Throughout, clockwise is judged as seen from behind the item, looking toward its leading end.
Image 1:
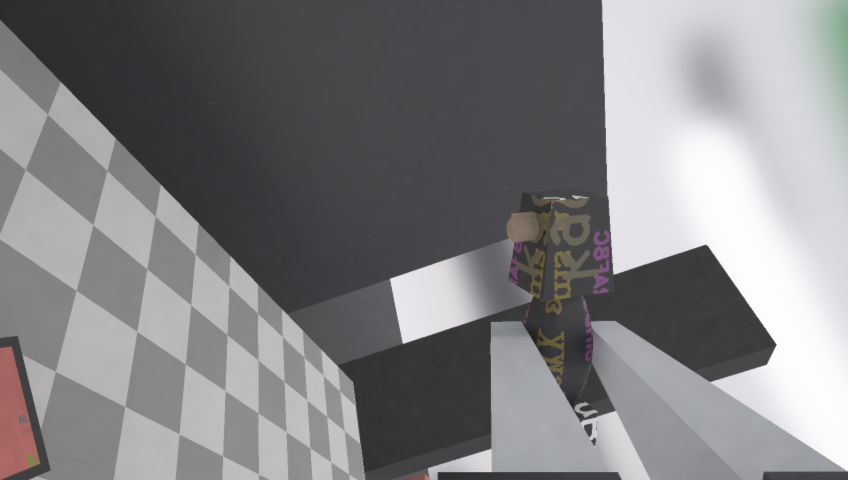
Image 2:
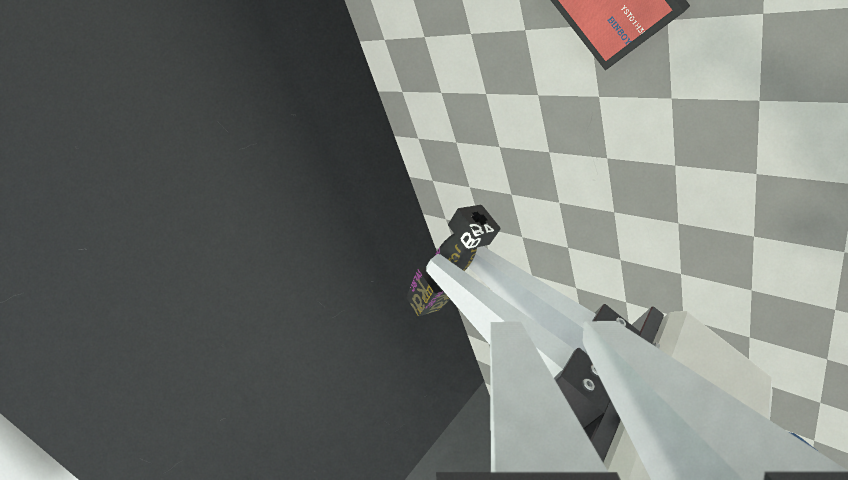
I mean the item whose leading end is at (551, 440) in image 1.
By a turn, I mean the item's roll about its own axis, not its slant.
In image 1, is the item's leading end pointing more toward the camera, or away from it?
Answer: away
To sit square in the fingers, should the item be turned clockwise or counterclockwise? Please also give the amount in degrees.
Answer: clockwise, 20°
